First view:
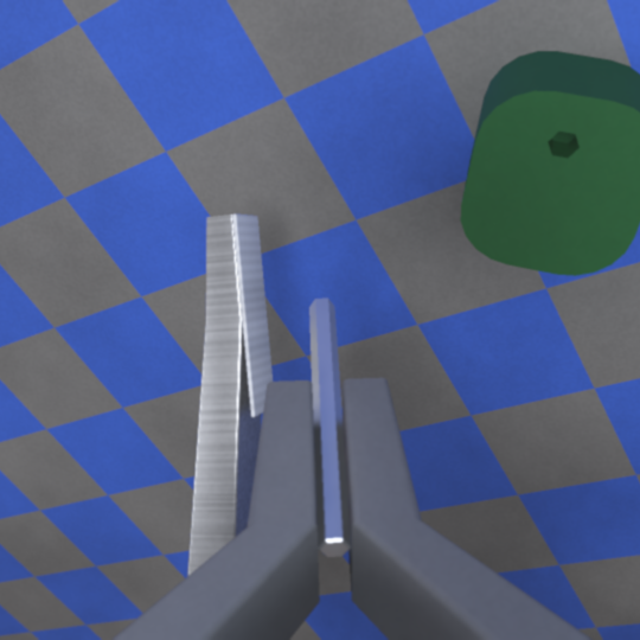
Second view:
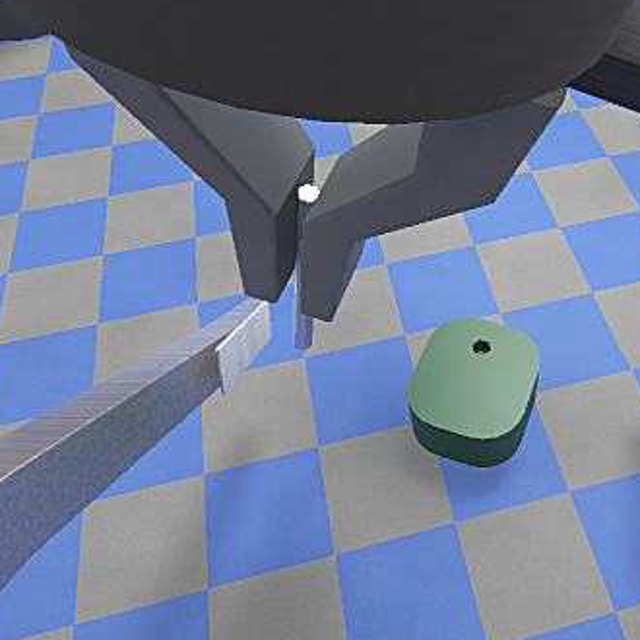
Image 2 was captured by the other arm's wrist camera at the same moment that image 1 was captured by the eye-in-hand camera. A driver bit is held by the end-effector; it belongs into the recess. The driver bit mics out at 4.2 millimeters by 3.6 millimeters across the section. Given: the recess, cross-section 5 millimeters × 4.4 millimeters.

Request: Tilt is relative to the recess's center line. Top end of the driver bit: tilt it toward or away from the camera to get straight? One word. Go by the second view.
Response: away
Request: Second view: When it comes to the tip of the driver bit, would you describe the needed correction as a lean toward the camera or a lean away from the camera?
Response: Toward
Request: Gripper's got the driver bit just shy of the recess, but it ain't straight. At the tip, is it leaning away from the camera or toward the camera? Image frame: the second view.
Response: Away
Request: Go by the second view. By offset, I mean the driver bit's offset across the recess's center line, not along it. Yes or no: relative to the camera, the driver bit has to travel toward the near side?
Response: No
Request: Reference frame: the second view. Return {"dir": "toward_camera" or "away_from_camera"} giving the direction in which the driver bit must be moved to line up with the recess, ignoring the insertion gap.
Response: {"dir": "away_from_camera"}
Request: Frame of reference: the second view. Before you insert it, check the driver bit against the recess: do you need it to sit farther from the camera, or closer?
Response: Farther
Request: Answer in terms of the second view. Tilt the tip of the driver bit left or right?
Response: Right
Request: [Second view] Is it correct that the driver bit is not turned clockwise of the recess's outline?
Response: Yes
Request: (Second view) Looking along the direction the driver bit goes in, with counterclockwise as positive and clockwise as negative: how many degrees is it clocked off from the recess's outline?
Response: 6°
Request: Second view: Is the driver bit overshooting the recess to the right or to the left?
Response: left
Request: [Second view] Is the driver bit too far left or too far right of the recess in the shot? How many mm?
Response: Left, 41.0 mm
